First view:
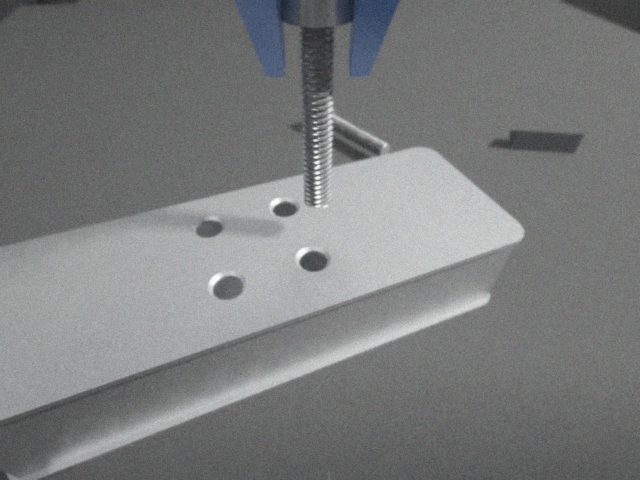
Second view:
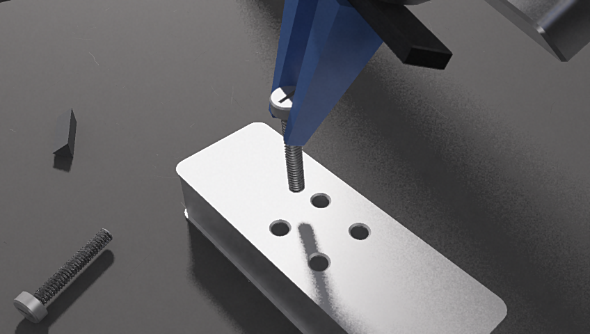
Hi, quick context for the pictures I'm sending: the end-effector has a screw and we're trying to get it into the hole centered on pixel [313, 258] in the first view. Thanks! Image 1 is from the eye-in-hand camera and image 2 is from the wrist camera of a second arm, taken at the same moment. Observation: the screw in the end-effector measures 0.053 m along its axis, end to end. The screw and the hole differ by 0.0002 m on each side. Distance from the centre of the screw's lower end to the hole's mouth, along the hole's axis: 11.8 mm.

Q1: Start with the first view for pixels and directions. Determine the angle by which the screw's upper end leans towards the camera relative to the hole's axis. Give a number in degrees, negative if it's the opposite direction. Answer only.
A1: -4
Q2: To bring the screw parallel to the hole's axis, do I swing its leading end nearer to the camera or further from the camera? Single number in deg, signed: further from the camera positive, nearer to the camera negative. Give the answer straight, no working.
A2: +4
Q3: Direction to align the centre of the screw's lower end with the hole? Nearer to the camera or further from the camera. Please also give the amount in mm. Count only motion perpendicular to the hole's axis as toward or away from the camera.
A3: nearer, 12 mm
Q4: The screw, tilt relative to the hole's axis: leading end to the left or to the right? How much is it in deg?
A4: 0 deg
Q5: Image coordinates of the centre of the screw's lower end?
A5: [317, 202]
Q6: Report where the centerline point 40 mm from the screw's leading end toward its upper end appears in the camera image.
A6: [317, 54]
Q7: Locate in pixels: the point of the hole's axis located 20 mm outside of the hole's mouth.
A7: [312, 206]
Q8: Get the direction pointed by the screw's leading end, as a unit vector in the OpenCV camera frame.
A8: [0.00, 0.75, 0.66]
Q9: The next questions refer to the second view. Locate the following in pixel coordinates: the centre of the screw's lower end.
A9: [296, 187]
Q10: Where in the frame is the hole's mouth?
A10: [320, 200]
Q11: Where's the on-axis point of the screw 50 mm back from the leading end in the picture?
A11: [289, 101]
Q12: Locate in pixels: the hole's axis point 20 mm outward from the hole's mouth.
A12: [322, 170]
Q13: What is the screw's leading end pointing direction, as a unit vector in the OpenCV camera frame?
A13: [0.06, 0.71, 0.71]
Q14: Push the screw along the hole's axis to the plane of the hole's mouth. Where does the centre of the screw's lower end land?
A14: [296, 204]
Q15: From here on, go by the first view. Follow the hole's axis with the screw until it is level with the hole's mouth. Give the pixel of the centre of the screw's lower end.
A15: [317, 231]
